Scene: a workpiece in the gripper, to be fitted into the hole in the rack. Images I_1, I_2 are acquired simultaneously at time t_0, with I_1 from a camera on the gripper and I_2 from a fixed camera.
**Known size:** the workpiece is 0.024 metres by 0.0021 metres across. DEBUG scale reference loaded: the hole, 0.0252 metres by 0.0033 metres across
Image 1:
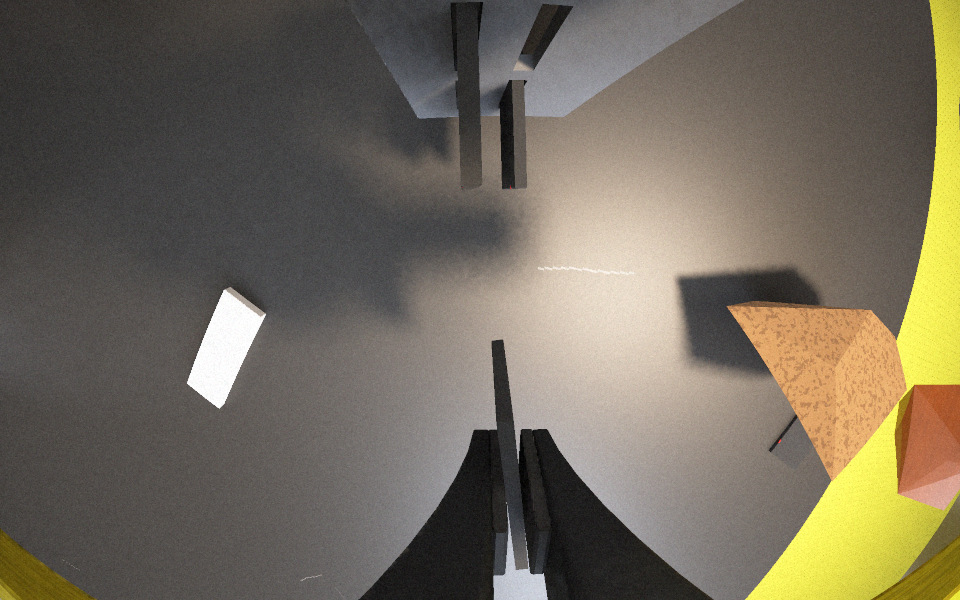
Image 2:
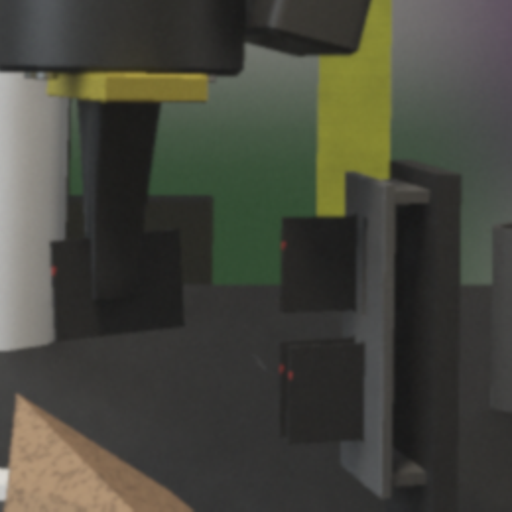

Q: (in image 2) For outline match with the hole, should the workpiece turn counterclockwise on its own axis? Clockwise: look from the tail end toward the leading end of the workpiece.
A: No
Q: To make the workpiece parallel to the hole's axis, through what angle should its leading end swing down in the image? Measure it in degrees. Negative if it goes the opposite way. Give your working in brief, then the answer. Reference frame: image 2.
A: Leading end at (181, 277)
30 mm back along its center line: (60, 290)
If it were straight, that would be at (58, 281)
The difference has a component of 8.6 px down in the image
At about 4.18 px/mm, that's 8.6 / 4.18 = 2.1 mm
Its tail end leans asin(2.1 / 30) = 4° that way, so its leading end points up in the image
Answer: 4
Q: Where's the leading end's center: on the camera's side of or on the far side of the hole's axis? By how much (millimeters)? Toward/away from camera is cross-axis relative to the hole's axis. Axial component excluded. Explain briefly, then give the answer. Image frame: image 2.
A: Image 2: leading end at (181, 277), hole at (364, 267)
Image 1: leading end at (500, 372), hole at (537, 44)
Let g be the gap along the axis, d the offset away from image 2's camera, and s the offset downward in image 2
s ≈ 1.0 mm
In image 2 it looks 45.3 mm out along the axis: 0.96 g + 0.26 d = 45.3
In image 1 it looks -5.8 mm across the axis (right is positive): -1.0 d - 0.05 s = -5.8
Solving: g = 45.6 mm, d = 5.8 mm
Answer: Far side, 5.8 mm
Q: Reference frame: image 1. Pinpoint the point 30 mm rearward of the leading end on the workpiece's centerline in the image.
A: (516, 512)
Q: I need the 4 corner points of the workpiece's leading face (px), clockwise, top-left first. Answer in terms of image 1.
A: (491, 340), (503, 338), (513, 419), (496, 421)
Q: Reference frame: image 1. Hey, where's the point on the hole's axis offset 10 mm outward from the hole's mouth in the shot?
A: (540, 116)
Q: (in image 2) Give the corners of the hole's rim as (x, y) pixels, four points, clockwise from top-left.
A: (363, 216), (366, 217), (365, 318), (362, 316)
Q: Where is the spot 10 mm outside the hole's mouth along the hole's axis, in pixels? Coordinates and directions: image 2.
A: (325, 268)
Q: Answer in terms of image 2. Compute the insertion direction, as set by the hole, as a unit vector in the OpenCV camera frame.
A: [0.94, 0.02, 0.33]
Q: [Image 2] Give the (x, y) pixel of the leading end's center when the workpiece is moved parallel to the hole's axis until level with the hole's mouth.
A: (358, 271)
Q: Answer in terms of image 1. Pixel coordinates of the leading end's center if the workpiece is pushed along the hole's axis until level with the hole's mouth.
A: (493, 47)
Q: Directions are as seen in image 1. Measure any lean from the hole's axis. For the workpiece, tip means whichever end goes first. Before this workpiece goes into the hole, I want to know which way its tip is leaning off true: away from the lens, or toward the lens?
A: Toward the lens
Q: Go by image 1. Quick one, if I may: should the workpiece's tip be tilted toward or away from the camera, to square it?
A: Away
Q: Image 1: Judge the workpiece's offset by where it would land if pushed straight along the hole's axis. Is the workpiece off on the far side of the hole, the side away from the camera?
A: Yes
